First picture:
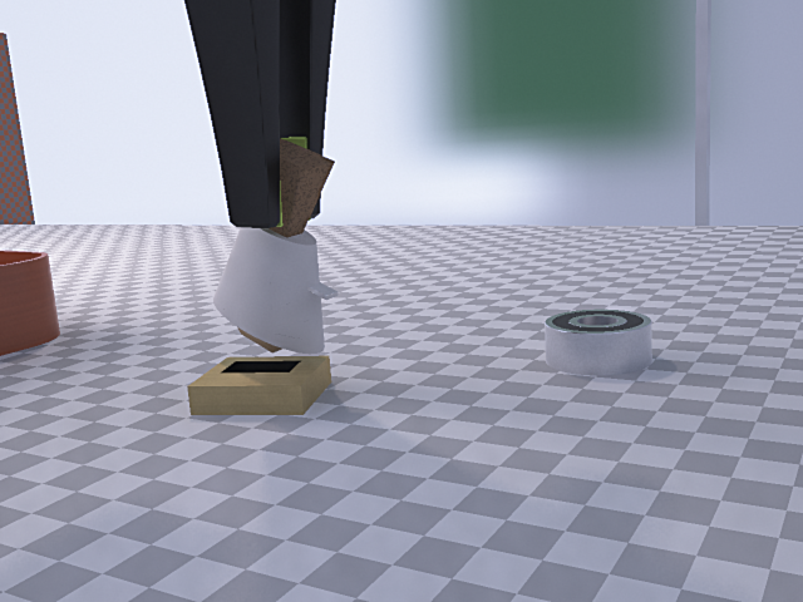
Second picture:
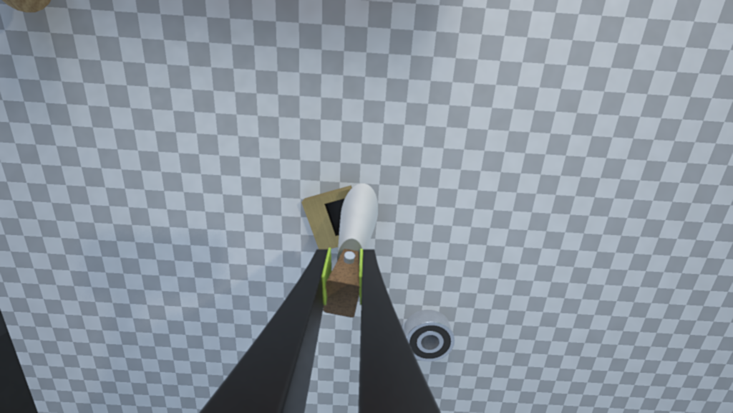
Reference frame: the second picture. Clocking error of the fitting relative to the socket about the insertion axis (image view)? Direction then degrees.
CW 26 deg

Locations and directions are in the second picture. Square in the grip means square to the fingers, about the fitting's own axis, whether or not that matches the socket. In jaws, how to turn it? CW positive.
-8°

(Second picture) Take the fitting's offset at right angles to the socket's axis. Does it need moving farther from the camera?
Yes.

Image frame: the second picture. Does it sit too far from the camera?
No.

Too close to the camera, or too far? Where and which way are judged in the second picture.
Too close.

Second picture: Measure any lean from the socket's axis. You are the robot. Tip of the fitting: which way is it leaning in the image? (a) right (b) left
a

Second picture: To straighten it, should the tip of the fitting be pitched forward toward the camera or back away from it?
The tip should be pitched back away from the camera.

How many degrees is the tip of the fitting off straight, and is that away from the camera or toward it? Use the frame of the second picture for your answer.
20°, toward the camera

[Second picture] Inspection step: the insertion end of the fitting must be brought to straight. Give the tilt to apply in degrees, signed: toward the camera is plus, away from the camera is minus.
-20°

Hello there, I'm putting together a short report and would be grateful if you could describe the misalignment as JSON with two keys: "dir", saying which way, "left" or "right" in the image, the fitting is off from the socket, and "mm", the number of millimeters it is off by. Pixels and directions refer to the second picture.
{"dir": "right", "mm": 13.1}
